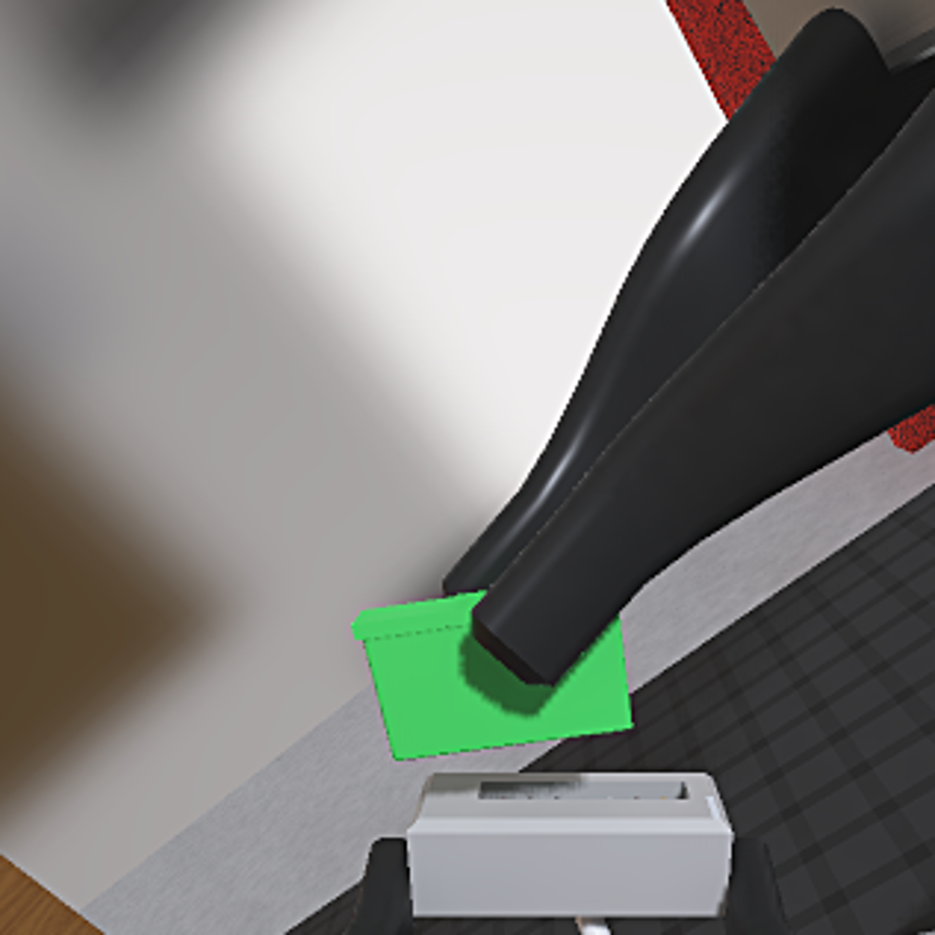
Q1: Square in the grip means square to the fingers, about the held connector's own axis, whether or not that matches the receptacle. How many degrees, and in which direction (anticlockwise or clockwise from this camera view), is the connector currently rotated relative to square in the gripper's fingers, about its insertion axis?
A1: 17°, clockwise
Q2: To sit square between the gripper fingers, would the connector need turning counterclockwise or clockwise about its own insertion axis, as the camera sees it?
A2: Counterclockwise
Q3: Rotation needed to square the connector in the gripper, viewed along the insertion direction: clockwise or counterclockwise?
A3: Counterclockwise
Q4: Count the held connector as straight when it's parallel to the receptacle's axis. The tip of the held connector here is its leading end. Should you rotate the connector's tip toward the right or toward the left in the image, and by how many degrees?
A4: Toward the left, 8°
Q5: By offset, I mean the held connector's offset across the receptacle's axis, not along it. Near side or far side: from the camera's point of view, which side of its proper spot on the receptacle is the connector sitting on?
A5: Near side
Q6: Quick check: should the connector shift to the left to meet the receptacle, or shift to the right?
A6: It should shift to the right.
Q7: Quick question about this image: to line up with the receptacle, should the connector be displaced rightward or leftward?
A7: It should be displaced rightward.
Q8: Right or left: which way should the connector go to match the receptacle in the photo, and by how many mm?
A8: Right, 10.2 mm
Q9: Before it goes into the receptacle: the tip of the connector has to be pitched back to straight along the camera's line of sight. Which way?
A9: Toward the lens
